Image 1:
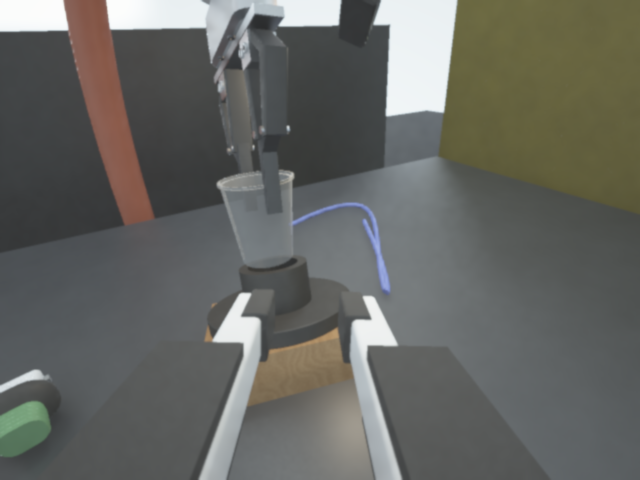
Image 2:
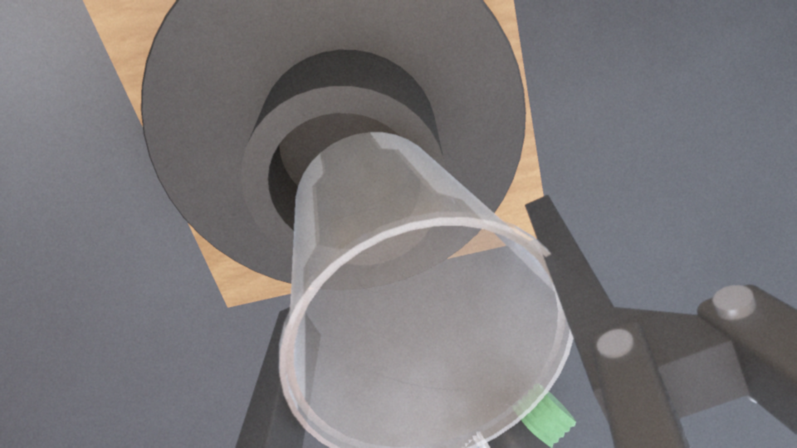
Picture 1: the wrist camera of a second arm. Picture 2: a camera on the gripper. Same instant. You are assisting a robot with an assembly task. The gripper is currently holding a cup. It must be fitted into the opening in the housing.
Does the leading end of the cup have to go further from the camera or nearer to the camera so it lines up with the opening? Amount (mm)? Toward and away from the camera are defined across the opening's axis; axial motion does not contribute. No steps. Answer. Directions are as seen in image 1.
6.5 mm further
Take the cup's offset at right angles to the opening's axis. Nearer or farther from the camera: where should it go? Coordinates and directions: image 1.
farther
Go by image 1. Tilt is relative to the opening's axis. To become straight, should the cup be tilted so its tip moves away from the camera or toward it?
It should be tilted so its tip moves toward the camera.
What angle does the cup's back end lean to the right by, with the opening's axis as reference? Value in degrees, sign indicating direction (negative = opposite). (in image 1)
0
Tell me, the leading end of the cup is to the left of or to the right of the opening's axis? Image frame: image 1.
left
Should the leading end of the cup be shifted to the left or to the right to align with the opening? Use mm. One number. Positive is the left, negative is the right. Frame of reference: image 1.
-2.5
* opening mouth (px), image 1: x=272, y=264
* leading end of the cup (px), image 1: x=268, y=256
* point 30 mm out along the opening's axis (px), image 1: x=266, y=227
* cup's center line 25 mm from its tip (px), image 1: x=263, y=226
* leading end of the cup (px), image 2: x=370, y=202
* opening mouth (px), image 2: x=344, y=184
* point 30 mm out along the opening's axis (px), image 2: x=339, y=244
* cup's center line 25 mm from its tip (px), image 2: x=390, y=251
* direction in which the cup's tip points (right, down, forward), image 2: [-0.22, -0.46, 0.86]
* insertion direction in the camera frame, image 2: [-0.03, -0.50, 0.86]
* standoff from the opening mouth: 7.9 mm
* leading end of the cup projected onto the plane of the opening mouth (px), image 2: x=370, y=188
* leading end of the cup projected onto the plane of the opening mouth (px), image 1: x=270, y=266
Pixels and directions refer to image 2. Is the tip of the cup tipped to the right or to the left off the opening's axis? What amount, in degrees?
11 deg left
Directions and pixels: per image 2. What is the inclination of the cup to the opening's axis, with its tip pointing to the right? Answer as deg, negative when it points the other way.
-11
